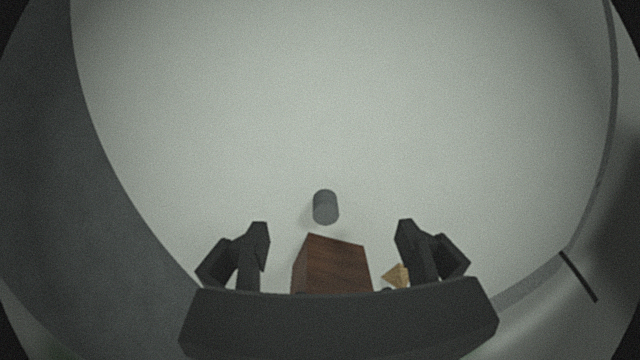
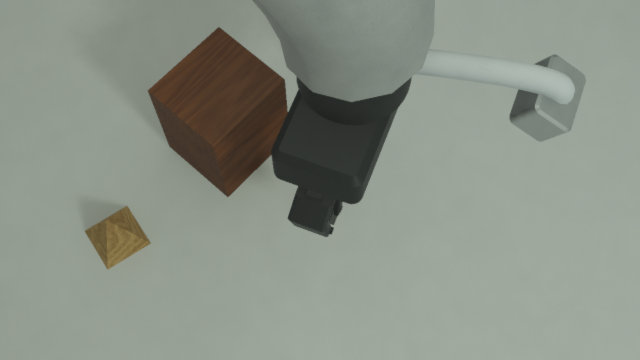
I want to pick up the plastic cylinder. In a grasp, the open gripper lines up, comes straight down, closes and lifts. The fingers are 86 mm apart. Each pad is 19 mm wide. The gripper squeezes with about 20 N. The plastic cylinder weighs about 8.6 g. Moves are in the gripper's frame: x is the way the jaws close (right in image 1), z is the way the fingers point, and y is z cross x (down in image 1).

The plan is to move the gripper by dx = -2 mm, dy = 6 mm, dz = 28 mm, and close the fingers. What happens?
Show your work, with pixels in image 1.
Open fingertips: [273, 214] and [381, 213]
Their height above the table: 31 mm
Way in: clear.
Between the pads: nothing. They close 6 mm short of it.
Answer: The fingers miss it, and close on air.
